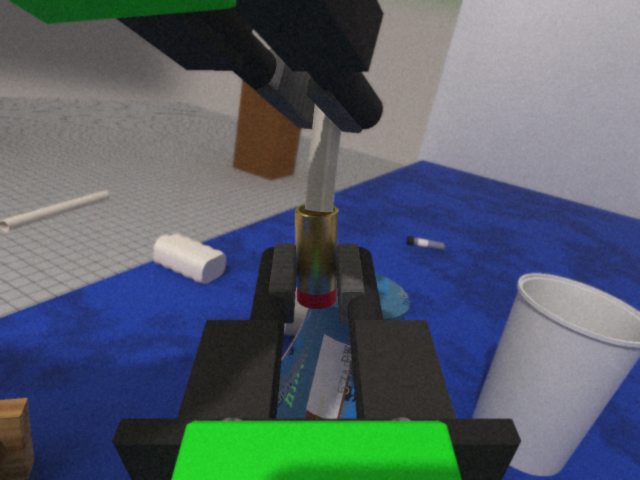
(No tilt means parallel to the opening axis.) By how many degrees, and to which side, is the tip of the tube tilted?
6° to the left
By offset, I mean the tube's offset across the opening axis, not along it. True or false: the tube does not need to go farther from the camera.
False
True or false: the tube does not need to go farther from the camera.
False
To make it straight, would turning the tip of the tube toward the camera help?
No
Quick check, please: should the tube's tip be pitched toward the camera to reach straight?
No
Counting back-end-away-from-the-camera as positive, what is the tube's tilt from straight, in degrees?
13 degrees
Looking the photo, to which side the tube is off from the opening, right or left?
Right
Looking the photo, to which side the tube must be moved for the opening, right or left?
Left
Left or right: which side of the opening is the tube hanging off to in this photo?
right
